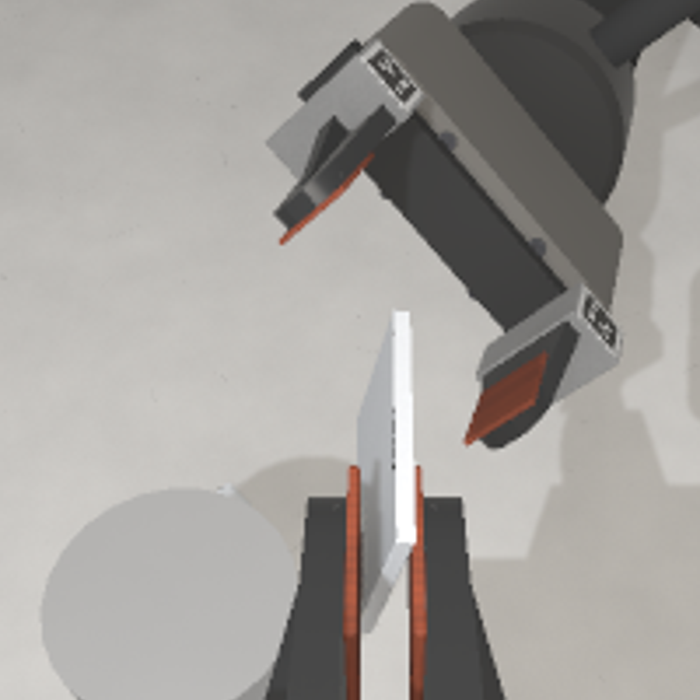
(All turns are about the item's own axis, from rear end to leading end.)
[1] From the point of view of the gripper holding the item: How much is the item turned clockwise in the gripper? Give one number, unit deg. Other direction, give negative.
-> +12
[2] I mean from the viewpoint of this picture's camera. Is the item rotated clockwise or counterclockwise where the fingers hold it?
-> clockwise
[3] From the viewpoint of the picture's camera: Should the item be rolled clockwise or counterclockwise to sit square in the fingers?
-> counterclockwise
